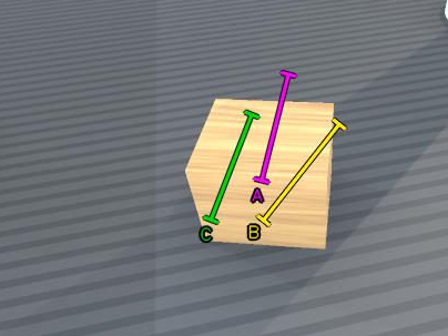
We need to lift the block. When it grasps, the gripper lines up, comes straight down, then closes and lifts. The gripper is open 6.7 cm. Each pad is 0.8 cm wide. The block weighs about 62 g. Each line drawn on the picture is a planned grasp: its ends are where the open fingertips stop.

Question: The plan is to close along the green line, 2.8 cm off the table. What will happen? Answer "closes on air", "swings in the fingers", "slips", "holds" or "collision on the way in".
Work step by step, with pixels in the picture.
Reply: Open fingertips: (210, 219) and (251, 114)
Way in: clear.
The fingers overlap it by 1.5 cm from their tips.
Width at the pads: 4.6 cm
Once gripped, the pads press on it head-on.
Weight: about 62 g
Center of mass: (269, 172), 1.5 cm horizontally from the middle of where it's gripped
The pads can hold that.
Answer: holds
